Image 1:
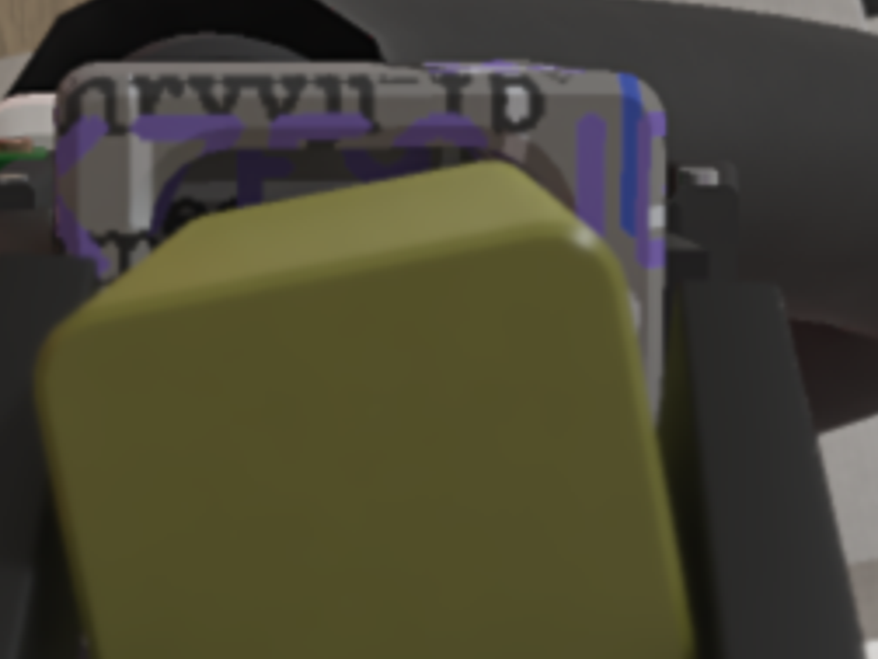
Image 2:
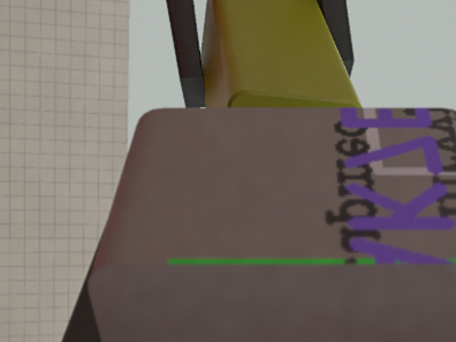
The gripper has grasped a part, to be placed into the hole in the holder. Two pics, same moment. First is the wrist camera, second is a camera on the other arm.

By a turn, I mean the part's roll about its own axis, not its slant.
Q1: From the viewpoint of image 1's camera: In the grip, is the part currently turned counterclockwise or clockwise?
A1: Counterclockwise
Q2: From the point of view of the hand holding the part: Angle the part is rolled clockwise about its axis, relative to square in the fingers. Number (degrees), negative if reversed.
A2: -13
